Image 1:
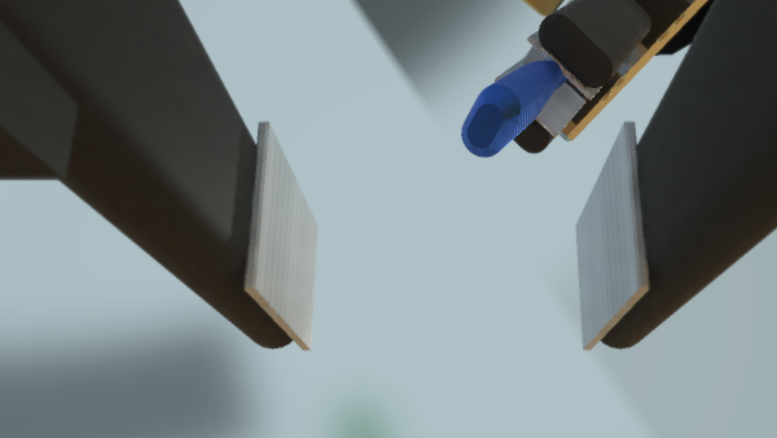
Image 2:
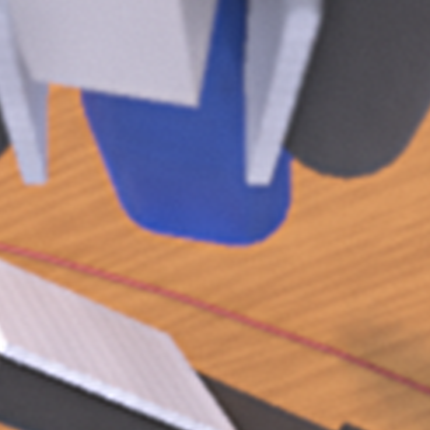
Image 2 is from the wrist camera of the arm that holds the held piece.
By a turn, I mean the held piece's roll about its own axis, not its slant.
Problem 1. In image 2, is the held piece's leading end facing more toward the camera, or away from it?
Away
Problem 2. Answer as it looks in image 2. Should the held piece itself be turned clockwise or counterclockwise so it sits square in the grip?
Counterclockwise
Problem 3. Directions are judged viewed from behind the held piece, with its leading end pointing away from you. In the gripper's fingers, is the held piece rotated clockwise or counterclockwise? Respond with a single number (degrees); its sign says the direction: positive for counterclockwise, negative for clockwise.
-10
